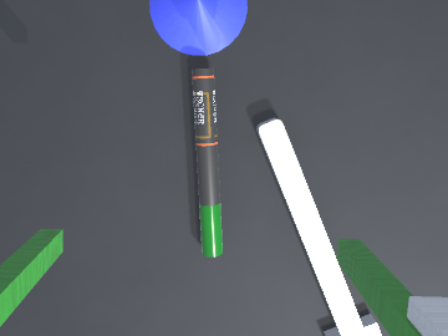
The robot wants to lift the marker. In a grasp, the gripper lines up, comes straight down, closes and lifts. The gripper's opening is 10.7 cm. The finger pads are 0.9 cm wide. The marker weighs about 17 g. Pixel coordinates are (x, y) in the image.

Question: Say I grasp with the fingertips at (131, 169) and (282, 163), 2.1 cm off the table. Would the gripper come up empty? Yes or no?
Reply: Yes
